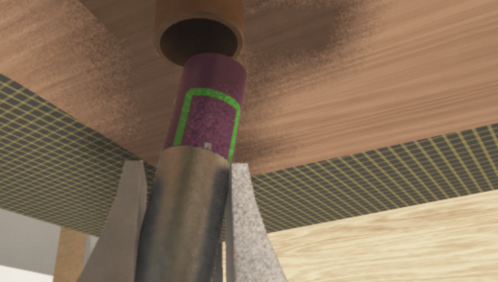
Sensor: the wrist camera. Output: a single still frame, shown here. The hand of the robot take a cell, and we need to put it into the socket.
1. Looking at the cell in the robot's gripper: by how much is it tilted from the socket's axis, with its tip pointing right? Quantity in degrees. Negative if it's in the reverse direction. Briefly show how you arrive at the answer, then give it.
Tip at (215, 73)
30 mm back along its center line: (187, 199)
If it were straight, that would be at (217, 203)
The difference has a component of 29.2 px left
At about 5.33 px/mm, that's 29.2 / 5.33 = 5.5 mm
Its back end leans asin(5.5 / 30) = 11° that way, so its tip points right
Final answer: 11
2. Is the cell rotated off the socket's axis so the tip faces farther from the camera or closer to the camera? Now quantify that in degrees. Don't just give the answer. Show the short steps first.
If it were straight, the cell would be seen about 54° from end-on
It's seen about 53° from end-on
Its back end leans 54 - 53 = 1° closer to the camera, so its tip points farther from the camera
Final answer: farther, 1°
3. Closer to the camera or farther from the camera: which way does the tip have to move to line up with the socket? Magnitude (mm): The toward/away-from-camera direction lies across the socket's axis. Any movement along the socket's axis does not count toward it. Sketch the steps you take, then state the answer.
Tip at (215, 73), socket at (198, 45)
Gap along the axis ≈ 5.3 mm
Pushed straight in, it lands at (215, 54)
Its miss has a component of 8.7 px farther from the camera
Scale that way ≈ 2.89 px/mm
Offset = 8.7 / 2.89 = 3.0 mm
Final answer: closer, 3.0 mm
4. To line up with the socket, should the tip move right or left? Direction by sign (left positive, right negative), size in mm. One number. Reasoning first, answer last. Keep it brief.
Tip at (215, 73), socket at (198, 45)
Gap along the axis ≈ 5.3 mm
Pushed straight in, it lands at (215, 54)
Its miss has a component of 16.8 px right
Scale that way ≈ 4.51 px/mm
Offset = 16.8 / 4.51 = 3.7 mm
Final answer: 3.7
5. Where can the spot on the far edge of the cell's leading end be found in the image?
(215, 92)
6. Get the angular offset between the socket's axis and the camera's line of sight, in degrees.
50°
